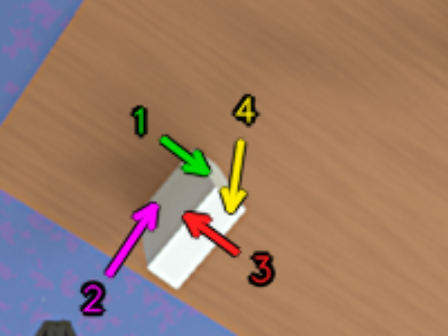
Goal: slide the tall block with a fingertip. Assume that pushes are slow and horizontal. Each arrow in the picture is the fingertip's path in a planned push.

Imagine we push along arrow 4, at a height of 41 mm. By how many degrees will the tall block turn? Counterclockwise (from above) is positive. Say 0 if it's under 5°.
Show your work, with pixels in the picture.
The push goes from (240, 142) to (230, 209).
In the picture, it goes mostly down.
The center of mass is at (186, 212). Projected to the push's height, it's at (189, 221).
The push's line passes right of the center of mass.
Pushing down, right of the center of mass, turns it clockwise.
Answer: -19
